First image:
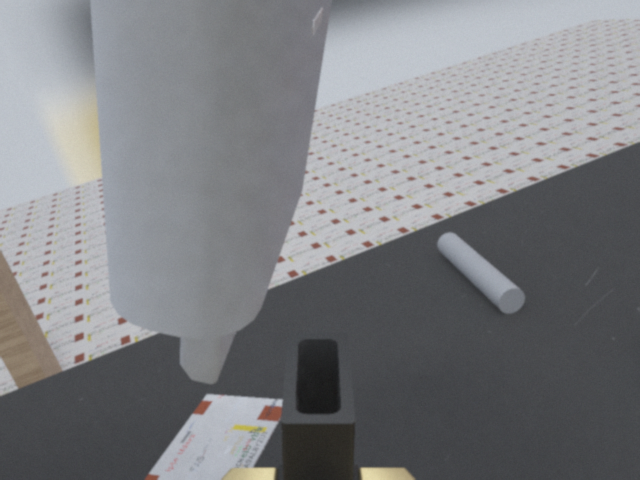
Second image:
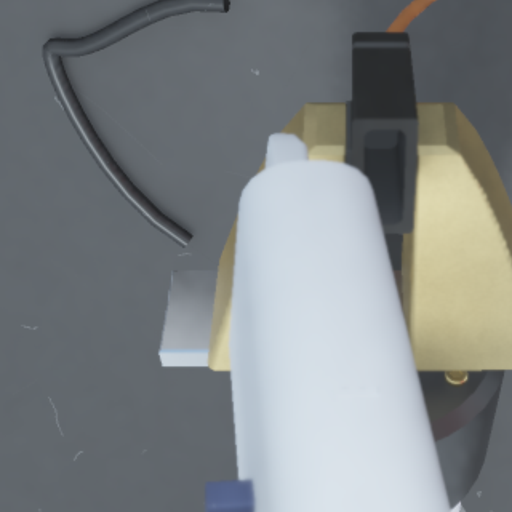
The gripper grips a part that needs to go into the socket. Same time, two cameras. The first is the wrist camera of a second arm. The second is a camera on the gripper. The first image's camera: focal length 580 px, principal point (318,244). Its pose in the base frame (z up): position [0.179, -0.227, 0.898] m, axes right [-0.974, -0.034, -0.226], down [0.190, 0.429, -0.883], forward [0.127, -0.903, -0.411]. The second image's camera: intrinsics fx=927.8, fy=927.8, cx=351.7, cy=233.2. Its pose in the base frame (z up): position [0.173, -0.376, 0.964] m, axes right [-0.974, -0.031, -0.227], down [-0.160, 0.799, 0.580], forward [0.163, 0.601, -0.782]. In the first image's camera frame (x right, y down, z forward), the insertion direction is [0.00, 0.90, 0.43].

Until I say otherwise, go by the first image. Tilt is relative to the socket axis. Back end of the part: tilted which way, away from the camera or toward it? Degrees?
Toward the camera, 9.9°
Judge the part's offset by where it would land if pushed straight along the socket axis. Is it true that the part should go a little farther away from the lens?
No
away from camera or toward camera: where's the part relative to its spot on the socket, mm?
away from camera, 5.1 mm
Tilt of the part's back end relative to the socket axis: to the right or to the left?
right
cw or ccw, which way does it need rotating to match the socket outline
ccw
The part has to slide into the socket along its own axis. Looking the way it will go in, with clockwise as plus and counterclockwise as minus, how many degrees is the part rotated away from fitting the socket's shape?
+7.5°
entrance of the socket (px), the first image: (318,373)
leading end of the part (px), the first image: (213,352)
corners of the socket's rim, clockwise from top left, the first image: (298,338), (337,338), (341,414), (294,414)
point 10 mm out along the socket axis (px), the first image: (318,315)
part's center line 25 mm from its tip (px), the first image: (223,214)
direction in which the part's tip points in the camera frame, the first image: [-0.15, 0.82, 0.56]
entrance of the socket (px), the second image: (384,178)
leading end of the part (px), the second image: (279,165)
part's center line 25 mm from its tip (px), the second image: (297,288)
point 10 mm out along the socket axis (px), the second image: (386,216)
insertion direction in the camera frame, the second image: [0.00, -0.60, 0.80]
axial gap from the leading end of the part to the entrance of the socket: 1.2 mm
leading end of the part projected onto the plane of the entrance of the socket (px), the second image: (280,160)
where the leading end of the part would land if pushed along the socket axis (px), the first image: (214,359)
